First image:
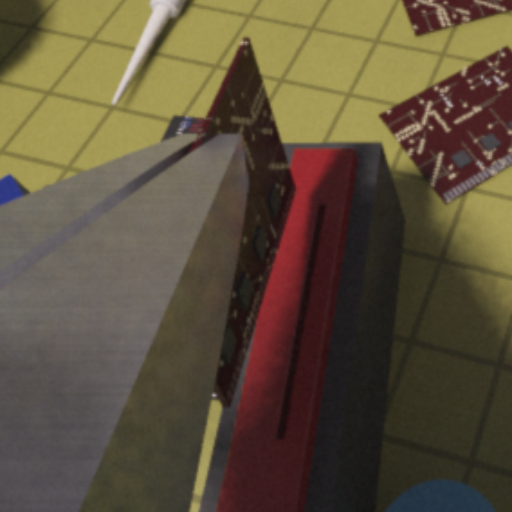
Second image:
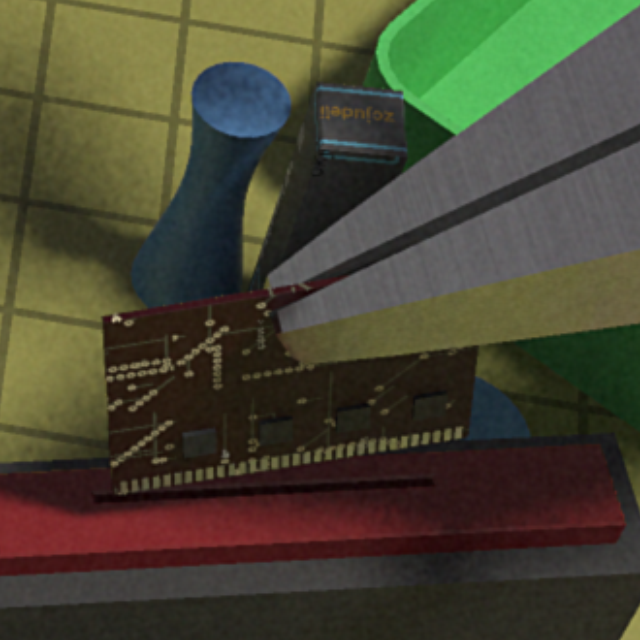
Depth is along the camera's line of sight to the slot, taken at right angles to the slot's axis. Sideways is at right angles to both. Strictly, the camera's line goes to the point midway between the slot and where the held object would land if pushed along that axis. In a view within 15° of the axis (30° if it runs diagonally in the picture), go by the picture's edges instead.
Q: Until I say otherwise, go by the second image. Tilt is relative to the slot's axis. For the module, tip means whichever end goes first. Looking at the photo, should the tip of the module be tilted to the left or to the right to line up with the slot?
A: To the left.
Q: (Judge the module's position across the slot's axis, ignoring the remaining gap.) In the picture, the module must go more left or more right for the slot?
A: More left
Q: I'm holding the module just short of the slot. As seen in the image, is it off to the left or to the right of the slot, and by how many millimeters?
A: To the right, 2.4 mm
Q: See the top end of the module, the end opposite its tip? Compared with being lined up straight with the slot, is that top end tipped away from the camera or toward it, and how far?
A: Toward the camera, 5 degrees.
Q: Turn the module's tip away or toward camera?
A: toward
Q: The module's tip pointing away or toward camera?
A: away
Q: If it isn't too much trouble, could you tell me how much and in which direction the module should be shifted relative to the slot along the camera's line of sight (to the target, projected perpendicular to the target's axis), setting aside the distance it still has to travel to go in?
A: 4.9 mm away from the camera
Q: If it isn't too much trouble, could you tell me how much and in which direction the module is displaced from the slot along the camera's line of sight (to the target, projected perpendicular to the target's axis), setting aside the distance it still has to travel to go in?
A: 4.9 mm toward the camera
